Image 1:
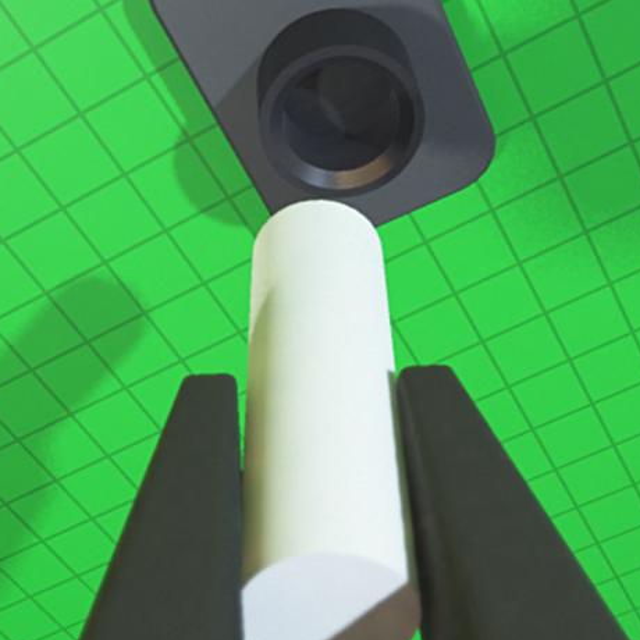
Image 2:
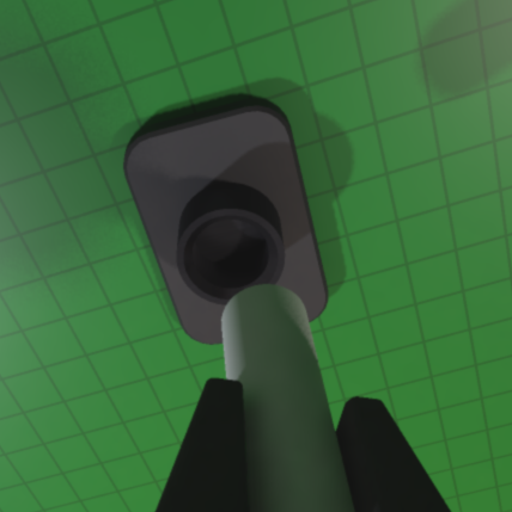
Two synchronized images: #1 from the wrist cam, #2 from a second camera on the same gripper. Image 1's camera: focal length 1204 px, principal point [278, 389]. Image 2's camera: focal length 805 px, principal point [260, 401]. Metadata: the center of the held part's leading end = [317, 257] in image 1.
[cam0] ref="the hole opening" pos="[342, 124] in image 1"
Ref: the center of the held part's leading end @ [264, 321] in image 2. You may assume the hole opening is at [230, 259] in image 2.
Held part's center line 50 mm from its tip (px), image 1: [325, 533]
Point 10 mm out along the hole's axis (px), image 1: [347, 156]
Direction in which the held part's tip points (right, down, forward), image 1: [0.01, -0.62, 0.78]
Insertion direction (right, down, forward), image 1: [-0.04, -0.62, 0.78]
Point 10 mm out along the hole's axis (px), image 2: [231, 281]
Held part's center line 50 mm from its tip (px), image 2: [295, 509]
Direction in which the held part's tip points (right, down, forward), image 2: [-0.09, -0.63, 0.77]
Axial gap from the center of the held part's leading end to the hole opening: 30.0 mm
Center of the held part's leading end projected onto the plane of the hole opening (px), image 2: [258, 248]
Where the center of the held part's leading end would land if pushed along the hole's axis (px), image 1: [304, 149]
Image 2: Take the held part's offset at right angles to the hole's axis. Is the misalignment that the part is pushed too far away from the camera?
No
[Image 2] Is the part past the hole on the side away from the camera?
No
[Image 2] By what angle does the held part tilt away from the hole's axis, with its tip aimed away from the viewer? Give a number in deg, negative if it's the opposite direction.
-1
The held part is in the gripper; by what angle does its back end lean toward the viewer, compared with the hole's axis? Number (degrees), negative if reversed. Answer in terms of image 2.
-1
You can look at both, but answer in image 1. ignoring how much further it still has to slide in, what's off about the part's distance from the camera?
it's too far
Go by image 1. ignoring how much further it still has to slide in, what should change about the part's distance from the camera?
make it closer
